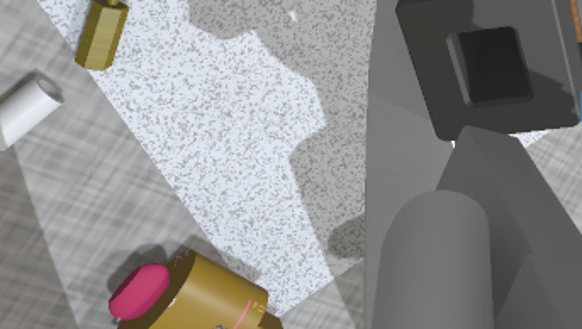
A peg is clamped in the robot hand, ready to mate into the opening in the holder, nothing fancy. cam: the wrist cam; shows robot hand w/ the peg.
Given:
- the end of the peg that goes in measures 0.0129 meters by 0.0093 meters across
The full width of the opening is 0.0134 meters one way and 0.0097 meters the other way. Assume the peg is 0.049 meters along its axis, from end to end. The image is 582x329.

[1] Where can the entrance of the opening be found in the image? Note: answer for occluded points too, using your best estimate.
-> (490, 68)

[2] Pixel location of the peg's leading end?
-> (475, 171)

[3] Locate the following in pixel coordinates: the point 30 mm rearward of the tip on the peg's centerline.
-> (549, 309)

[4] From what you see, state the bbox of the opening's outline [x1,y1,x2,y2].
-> [449, 28, 530, 105]

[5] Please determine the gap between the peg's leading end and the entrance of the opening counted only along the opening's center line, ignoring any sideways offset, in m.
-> 0.0126 m

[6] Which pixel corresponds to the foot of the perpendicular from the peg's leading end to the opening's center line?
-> (480, 123)

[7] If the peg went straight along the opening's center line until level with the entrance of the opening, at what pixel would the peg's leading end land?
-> (485, 113)

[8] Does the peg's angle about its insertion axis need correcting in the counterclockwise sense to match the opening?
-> Yes.

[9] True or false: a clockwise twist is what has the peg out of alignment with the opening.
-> True

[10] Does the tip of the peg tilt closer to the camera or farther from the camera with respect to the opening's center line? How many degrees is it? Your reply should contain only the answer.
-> Farther, 16°

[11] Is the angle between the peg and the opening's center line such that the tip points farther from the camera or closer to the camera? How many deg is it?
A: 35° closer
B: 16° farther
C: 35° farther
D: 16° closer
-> B

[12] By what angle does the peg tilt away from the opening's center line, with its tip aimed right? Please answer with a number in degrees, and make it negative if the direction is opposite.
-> -21

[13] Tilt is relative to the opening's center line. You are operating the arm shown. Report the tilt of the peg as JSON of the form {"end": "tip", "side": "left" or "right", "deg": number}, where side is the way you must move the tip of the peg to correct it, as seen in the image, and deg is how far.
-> {"end": "tip", "side": "right", "deg": 21}

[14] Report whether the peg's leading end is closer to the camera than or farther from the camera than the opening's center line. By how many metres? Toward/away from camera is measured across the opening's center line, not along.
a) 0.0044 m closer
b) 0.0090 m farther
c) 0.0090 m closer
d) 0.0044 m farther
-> b

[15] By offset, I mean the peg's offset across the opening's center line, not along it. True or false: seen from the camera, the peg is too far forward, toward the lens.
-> False
